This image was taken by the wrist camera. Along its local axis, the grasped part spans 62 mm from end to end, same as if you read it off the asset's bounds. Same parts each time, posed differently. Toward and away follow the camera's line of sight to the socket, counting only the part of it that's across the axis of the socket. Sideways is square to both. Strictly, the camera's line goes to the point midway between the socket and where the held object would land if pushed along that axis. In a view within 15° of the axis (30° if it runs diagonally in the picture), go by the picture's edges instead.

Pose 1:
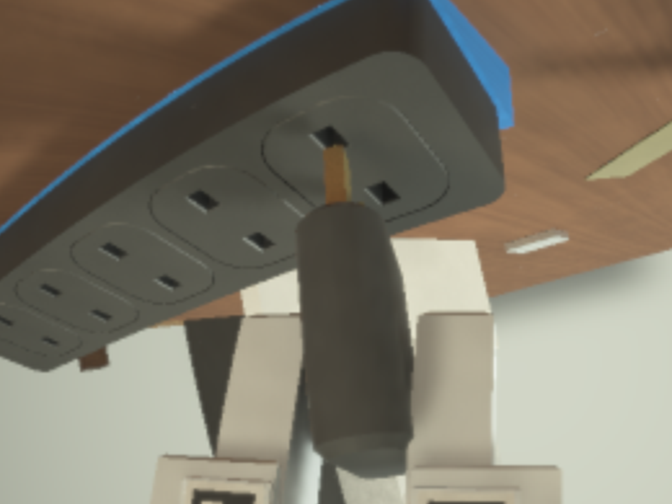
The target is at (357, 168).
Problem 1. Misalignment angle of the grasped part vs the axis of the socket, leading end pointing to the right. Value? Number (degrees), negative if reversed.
-7
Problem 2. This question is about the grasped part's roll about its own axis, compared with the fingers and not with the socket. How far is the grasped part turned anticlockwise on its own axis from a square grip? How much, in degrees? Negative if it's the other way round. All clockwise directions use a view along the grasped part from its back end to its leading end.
-1
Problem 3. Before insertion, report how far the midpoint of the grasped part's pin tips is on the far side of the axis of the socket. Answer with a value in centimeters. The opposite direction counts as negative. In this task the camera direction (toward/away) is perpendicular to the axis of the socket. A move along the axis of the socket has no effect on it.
-0.14
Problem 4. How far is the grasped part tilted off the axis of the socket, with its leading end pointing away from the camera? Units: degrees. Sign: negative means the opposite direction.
-4
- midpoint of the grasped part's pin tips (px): (347, 183)
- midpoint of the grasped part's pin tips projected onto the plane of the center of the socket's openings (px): (348, 164)

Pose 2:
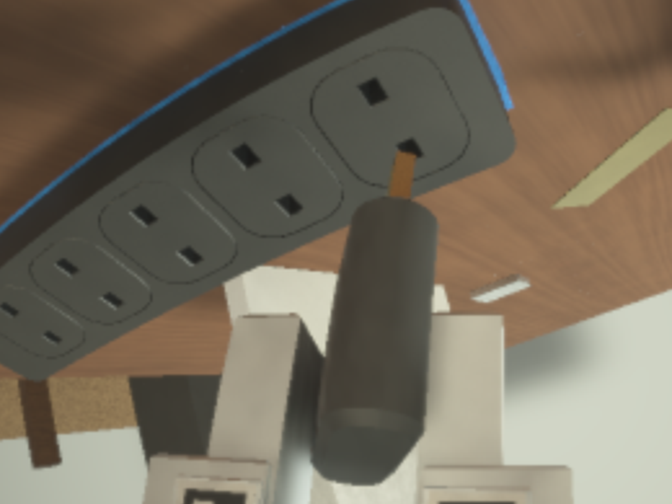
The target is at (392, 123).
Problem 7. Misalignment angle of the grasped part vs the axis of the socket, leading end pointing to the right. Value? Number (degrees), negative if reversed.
10
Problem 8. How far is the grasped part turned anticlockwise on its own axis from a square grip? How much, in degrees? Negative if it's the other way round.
-21
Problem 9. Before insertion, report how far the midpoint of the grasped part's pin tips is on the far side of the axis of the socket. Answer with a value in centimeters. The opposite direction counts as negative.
-0.13
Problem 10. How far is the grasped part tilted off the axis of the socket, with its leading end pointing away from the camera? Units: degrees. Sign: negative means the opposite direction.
-5
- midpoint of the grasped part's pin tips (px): (392, 194)
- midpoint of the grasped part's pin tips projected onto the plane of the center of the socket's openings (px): (386, 119)

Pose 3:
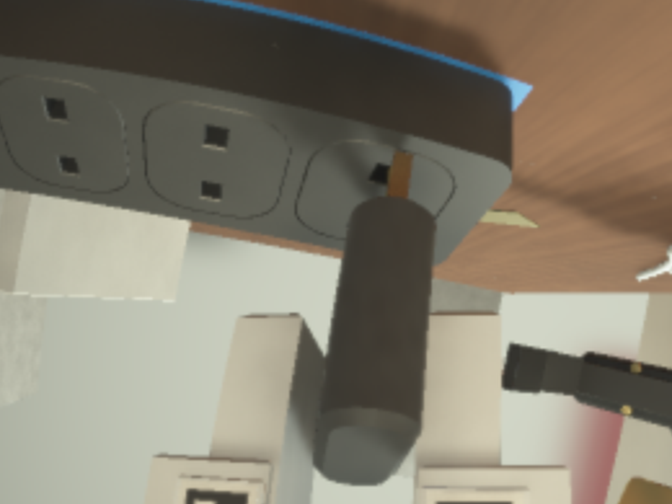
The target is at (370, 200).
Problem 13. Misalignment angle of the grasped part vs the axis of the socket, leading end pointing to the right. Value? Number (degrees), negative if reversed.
1
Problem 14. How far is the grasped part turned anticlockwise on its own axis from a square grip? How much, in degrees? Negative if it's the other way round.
-19
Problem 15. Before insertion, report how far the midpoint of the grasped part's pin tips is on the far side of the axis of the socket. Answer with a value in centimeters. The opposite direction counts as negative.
-0.90
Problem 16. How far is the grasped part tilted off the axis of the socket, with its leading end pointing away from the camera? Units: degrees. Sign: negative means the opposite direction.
7
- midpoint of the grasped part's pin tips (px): (391, 194)
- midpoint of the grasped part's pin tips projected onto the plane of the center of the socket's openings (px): (393, 181)

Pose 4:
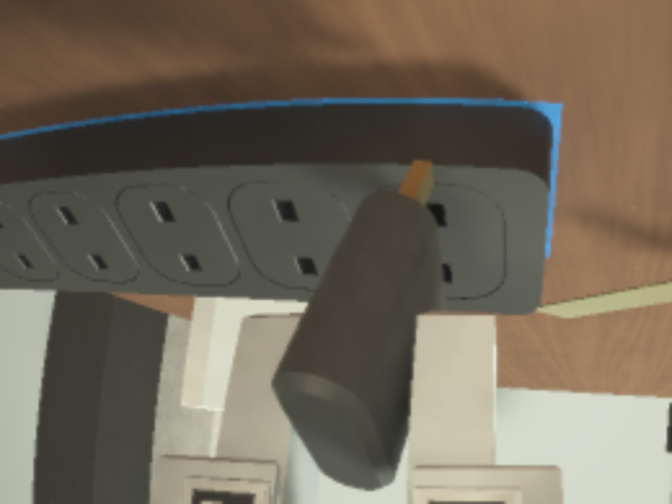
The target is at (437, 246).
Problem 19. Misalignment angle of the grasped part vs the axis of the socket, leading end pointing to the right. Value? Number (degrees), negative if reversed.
7
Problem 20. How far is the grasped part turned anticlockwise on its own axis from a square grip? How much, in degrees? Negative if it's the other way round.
-1
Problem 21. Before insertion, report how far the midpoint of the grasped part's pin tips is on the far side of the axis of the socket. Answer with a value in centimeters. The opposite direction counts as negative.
-1.72
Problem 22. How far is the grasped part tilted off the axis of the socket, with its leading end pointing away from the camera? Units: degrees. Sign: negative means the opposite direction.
0
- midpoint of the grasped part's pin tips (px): (429, 208)
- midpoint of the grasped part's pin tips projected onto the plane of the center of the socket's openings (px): (432, 195)

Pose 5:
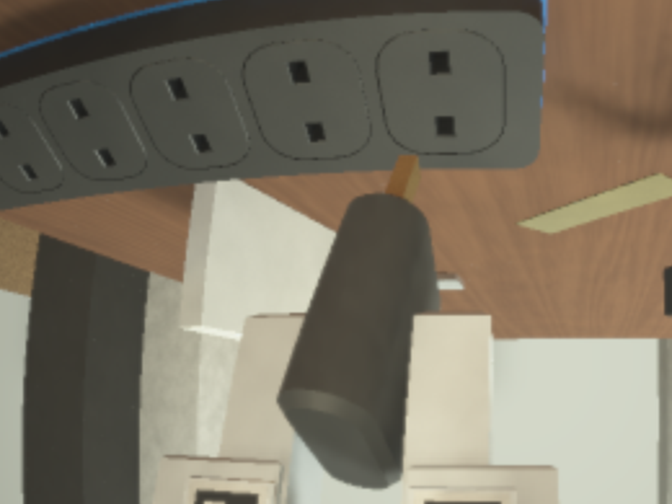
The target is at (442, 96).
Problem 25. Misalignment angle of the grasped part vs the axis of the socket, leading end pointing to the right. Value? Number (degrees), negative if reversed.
7
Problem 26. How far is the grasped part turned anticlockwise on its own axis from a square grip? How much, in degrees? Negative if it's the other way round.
0
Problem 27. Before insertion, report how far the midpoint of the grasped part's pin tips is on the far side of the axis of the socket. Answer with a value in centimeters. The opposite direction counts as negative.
-0.09
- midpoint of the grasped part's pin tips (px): (416, 200)
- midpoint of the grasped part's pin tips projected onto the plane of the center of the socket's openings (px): (433, 92)

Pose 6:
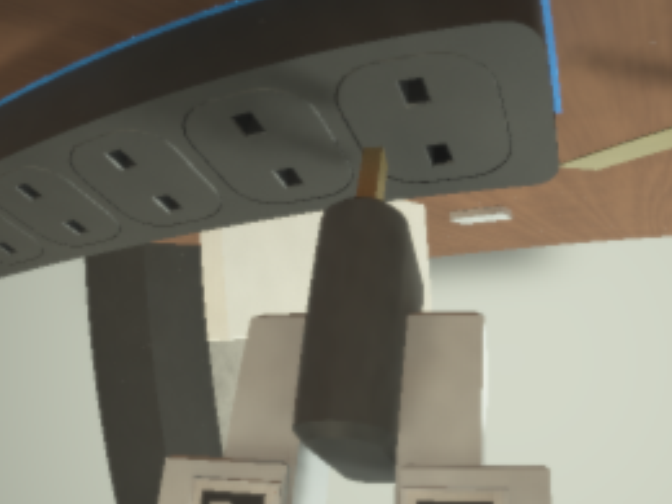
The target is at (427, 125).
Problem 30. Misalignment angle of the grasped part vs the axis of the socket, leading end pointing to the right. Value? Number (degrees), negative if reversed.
1
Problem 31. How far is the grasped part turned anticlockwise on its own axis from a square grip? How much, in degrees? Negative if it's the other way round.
0
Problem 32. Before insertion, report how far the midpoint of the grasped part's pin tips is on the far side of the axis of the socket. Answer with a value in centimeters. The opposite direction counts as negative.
0.96
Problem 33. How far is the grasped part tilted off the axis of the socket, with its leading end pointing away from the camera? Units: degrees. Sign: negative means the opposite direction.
4
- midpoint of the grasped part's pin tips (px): (384, 187)
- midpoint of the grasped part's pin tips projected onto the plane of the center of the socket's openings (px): (388, 149)

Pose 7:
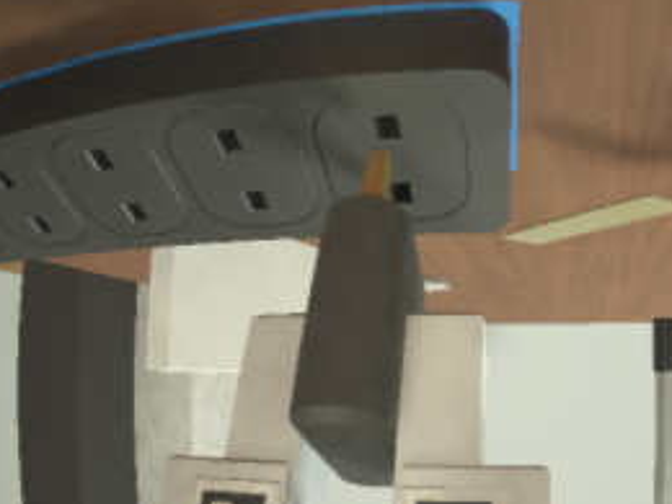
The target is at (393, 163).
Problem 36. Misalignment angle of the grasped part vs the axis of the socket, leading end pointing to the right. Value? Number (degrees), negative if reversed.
0
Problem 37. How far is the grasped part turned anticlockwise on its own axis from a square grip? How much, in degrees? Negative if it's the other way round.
0
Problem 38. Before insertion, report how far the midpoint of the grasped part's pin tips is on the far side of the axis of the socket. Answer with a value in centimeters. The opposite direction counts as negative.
0.00
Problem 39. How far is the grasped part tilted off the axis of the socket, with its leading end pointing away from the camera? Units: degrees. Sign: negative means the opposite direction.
0
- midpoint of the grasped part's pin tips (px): (389, 194)
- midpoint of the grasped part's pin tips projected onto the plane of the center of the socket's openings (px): (393, 163)

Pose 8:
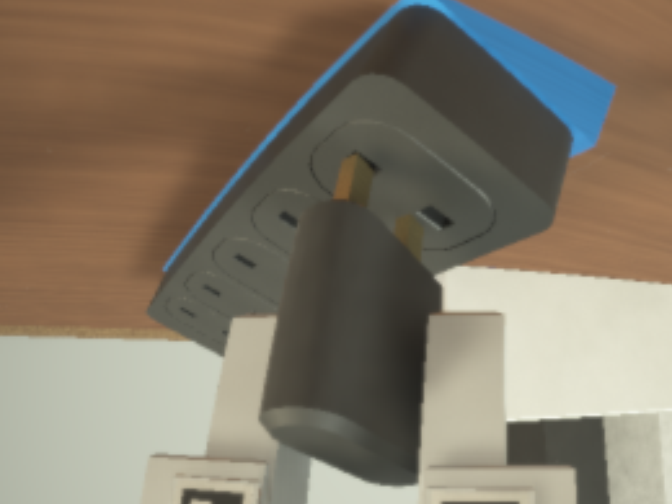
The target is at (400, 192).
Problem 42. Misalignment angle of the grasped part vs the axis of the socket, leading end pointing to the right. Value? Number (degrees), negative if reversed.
-12
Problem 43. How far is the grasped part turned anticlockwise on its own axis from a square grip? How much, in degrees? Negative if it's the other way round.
23
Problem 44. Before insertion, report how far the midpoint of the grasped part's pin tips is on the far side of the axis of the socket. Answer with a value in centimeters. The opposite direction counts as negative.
-0.13
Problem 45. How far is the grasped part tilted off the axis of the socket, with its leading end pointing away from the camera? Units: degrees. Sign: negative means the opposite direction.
7
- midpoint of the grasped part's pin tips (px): (385, 194)
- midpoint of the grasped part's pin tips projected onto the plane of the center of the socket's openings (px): (390, 184)
